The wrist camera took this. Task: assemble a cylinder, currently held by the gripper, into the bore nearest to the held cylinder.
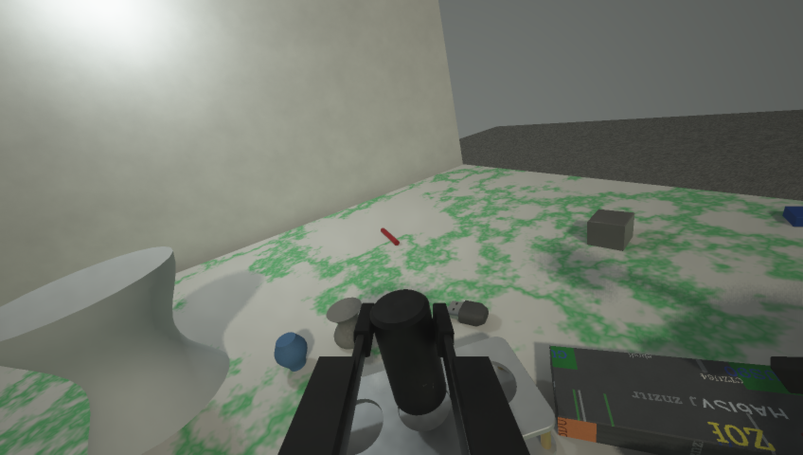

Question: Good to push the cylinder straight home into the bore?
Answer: Yes. It's lined up and straight, so push it straight in.
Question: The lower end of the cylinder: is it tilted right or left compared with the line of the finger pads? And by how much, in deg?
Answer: 12° right
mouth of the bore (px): (423, 403)
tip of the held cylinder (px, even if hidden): (420, 391)
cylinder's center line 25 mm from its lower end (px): (411, 357)
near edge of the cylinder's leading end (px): (426, 412)
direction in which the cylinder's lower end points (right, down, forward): [0.20, 0.92, 0.35]
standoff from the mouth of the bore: 9.5 mm
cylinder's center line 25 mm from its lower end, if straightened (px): (410, 359)
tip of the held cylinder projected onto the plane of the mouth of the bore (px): (423, 403)
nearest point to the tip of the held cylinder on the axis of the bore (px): (420, 391)
